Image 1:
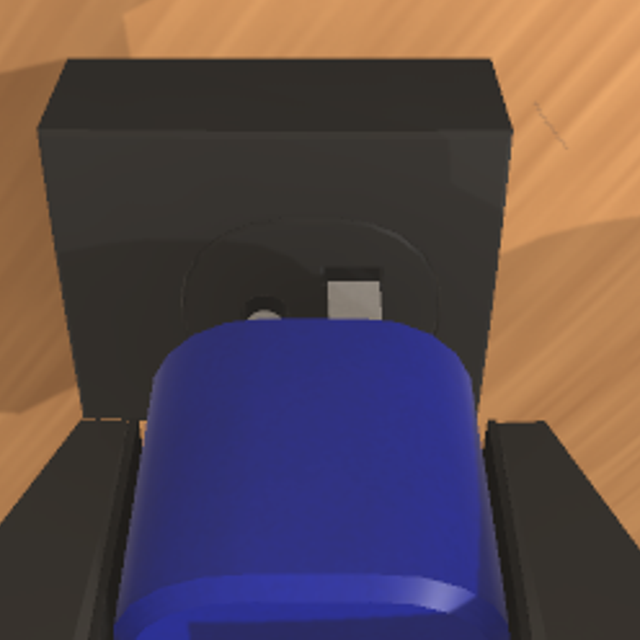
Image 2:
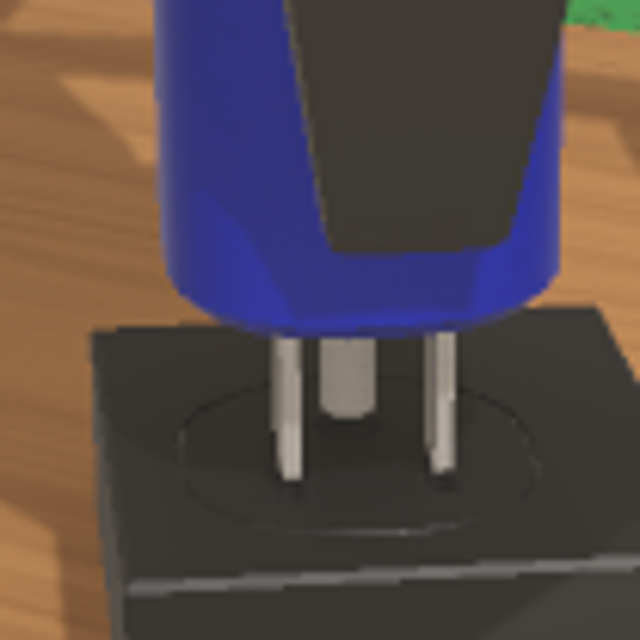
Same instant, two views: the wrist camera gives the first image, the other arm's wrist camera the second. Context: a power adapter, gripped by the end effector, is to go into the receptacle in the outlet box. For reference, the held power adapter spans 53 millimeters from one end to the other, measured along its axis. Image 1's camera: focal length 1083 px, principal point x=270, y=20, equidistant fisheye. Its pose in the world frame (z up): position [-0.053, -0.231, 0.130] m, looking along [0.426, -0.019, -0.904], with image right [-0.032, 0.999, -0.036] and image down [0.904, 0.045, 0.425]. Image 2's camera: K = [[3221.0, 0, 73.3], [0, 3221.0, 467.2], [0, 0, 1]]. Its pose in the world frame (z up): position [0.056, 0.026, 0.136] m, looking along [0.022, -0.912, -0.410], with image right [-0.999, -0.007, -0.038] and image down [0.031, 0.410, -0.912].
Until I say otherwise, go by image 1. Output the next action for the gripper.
It's lined up and straight, so push it straight in.
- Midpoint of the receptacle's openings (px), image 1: x=310, y=315
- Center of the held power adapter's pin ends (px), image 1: x=311, y=322
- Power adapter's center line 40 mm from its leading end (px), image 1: x=311, y=579
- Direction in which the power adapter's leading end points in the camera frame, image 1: [0.03, -0.43, 0.90]
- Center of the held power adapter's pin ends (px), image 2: x=356, y=437
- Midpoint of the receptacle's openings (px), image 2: x=355, y=452
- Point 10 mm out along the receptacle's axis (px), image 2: x=355, y=344
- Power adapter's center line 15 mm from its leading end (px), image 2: x=355, y=273
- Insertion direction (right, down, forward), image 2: [0.04, 0.91, 0.41]
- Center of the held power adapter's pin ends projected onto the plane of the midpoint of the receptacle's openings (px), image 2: x=356, y=453
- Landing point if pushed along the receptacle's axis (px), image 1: x=311, y=314
